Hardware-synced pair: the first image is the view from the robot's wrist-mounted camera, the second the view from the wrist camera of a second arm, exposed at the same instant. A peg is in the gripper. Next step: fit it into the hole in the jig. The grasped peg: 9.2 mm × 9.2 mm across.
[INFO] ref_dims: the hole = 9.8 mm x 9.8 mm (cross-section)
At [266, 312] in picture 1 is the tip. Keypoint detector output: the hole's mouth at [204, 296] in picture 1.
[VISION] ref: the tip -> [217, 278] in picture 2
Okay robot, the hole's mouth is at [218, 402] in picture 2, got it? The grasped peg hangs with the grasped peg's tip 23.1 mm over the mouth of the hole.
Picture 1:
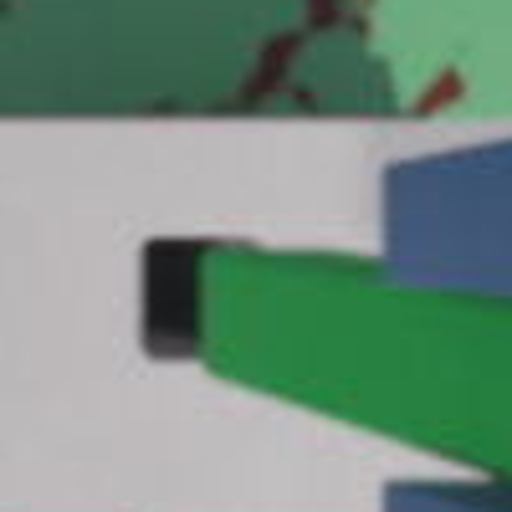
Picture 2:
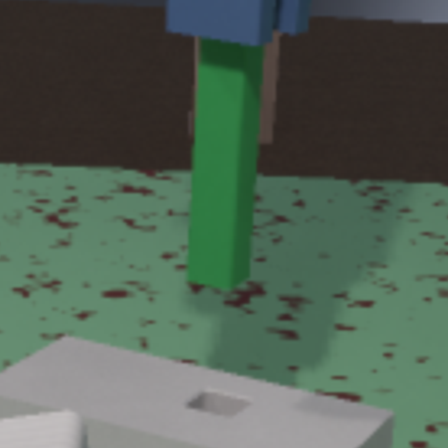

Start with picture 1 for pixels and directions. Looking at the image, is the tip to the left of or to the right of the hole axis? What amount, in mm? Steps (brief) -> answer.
Tip at [266, 312], hole at [204, 296]
Gap along the axis ≈ 23.1 mm
Pushed straight in, it lands at [181, 297]
Its miss has a component of 22.8 px left
Scale that way ≈ 12.59 px/mm
Offset = 22.8 / 12.59 = 1.8 mm
Answer: left, 1.8 mm

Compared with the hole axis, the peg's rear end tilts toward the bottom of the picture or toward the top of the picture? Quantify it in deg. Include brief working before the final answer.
Tip at [266, 312]
30 mm back along its center line: [421, 349]
If it were straight, that would be at [421, 341]
The difference has a component of 7.4 px toward the bottom of the picture
At about 17.46 px/mm, that's 7.4 / 17.46 = 0.4 mm
Its rear end leans asin(0.4 / 30) = 1° that way, so its tip points toward the top of the picture
Answer: down, 1 degree
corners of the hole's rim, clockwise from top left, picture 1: [142, 235], [265, 235], [265, 358], [142, 358]
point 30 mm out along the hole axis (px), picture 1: [324, 318]
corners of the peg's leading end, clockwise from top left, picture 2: [184, 280], [206, 267], [251, 276], [229, 290]
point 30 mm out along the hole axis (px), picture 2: [229, 243]
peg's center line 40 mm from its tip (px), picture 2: [231, 61]
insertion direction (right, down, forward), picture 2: [-0.07, 0.98, 0.17]
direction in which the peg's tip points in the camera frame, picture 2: [-0.07, 0.98, 0.18]
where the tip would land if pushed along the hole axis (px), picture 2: [209, 400]
